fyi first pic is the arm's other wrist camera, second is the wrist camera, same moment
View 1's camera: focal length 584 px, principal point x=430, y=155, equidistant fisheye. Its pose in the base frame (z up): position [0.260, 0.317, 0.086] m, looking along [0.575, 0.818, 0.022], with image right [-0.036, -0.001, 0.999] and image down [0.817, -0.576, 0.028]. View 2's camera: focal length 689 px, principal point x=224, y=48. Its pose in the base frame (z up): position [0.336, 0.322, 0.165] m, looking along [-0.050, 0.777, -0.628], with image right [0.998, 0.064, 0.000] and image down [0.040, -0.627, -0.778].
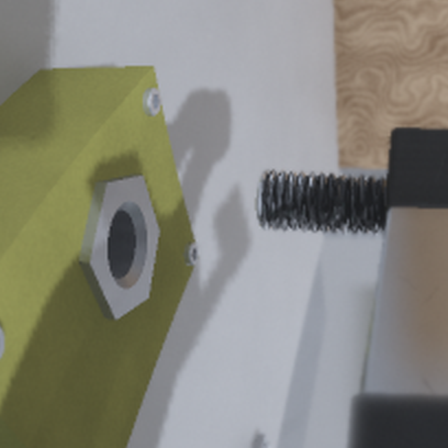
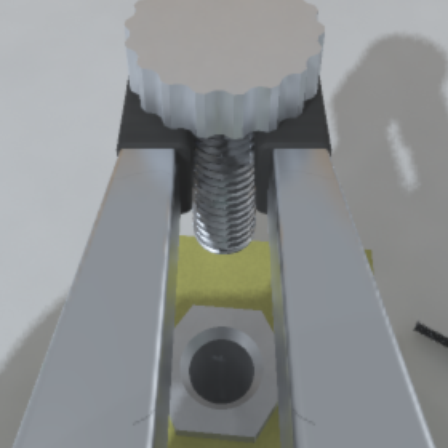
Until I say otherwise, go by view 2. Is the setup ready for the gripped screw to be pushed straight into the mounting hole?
Not yet. Move the gripped screw 1 mm to the left and 15 mm toward the viewer. Then guide it straight in.
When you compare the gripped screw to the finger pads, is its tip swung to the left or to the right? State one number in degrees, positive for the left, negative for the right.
0.0
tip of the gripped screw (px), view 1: x=264, y=199
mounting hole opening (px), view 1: x=128, y=245
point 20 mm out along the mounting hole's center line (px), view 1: x=227, y=252
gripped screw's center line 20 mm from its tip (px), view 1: x=366, y=204
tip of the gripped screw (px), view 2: x=224, y=229
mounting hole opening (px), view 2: x=221, y=366
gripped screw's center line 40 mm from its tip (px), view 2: x=224, y=71
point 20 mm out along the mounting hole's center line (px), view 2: x=221, y=310
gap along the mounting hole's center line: 24 mm
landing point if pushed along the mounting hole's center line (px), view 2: x=224, y=298
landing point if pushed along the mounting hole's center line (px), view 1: x=154, y=194
